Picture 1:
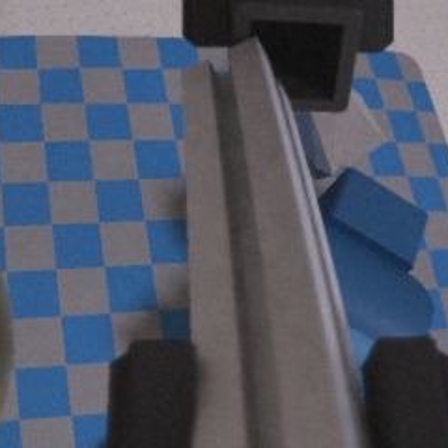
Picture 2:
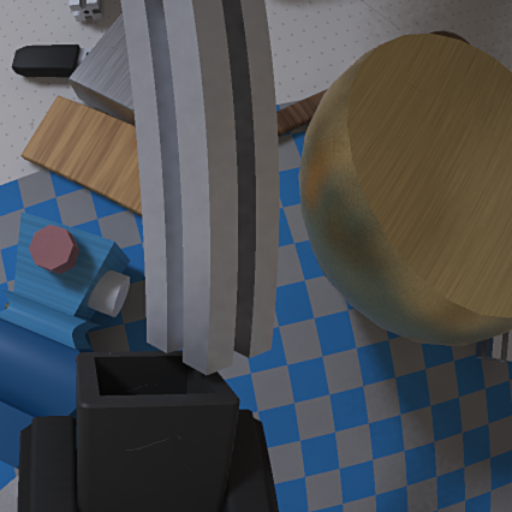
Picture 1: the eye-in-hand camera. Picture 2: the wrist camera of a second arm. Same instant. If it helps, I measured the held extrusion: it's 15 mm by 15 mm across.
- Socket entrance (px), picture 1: (293, 61)
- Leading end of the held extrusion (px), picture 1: (236, 86)
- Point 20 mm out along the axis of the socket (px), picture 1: (303, 128)
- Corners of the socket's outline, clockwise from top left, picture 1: (250, 19), (344, 24), (333, 100), (245, 96)
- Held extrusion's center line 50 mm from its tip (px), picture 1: (266, 272)
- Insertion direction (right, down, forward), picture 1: [0.11, -0.75, 0.65]
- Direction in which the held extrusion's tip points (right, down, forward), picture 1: [0.06, -0.67, 0.74]
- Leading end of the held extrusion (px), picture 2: (208, 345)
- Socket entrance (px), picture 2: (150, 373)
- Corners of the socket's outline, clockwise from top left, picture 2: (94, 357), (189, 355), (216, 393), (99, 395)
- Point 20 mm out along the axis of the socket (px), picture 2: (152, 244)
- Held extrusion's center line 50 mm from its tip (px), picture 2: (196, 29)
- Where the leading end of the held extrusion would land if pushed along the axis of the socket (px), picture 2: (207, 363)
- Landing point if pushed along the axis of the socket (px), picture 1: (235, 76)
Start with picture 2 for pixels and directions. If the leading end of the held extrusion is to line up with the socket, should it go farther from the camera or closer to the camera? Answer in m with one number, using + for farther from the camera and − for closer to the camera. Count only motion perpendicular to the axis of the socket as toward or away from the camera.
-0.0063
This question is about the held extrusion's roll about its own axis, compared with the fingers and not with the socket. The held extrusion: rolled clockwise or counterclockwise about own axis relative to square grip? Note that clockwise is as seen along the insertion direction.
Counterclockwise
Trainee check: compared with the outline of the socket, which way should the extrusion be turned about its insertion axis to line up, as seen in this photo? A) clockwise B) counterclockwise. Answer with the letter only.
A
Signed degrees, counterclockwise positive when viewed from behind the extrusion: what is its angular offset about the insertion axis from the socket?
+28
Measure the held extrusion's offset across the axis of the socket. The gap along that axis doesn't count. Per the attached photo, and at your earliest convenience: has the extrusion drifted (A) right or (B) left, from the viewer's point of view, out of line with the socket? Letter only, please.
A
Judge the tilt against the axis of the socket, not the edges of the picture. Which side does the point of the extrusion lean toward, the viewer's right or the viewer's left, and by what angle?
The viewer's right, 2°
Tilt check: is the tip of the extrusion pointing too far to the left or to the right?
right
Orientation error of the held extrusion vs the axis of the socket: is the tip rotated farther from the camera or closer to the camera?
Farther
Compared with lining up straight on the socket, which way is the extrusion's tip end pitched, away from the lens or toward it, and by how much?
Away from the lens, 7°
